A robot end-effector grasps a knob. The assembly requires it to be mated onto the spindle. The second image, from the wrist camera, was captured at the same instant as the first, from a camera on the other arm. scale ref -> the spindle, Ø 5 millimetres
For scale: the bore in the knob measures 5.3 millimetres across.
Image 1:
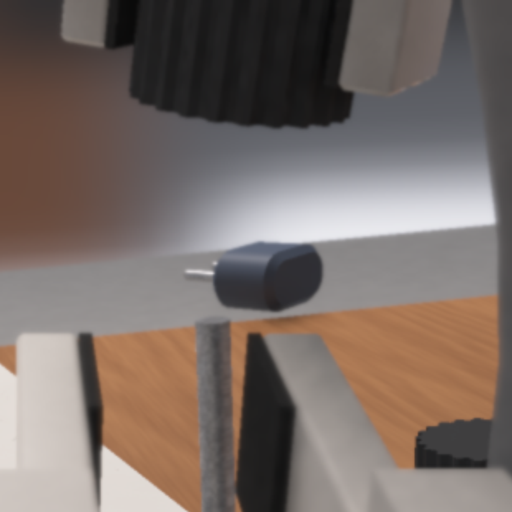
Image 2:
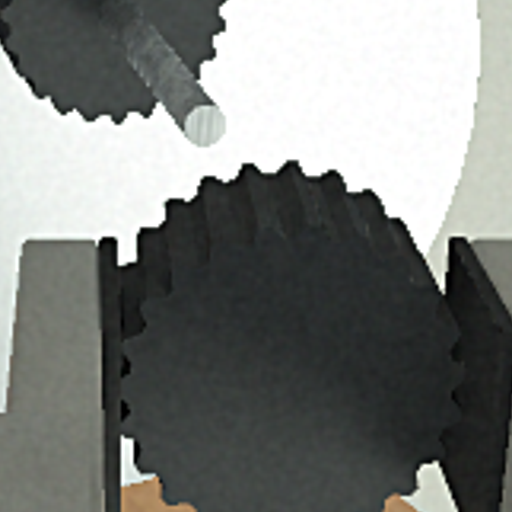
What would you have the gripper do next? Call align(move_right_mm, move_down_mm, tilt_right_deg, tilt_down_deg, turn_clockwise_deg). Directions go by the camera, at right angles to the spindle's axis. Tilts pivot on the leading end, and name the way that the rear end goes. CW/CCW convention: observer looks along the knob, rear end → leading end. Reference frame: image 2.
align(1.3, -8.4, 12, 3, 0)
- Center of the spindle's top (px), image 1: (212, 319)
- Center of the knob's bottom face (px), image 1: (238, 103)
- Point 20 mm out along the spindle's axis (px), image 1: (208, 179)
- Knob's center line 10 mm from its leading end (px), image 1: (248, 30)
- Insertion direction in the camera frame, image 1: [0.07, 0.96, 0.29]
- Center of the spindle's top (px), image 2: (205, 126)
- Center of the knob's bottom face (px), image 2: (270, 312)
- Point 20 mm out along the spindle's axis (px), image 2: (258, 194)
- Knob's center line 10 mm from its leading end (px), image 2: (281, 354)
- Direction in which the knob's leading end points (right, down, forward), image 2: [0.00, -0.42, 0.91]
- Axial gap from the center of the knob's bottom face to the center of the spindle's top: 29.8 mm
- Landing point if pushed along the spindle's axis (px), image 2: (192, 198)
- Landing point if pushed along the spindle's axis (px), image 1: (243, 308)
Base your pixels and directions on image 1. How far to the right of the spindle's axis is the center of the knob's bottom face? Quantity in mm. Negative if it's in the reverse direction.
4.5
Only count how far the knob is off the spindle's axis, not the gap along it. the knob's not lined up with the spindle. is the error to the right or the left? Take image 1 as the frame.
to the right
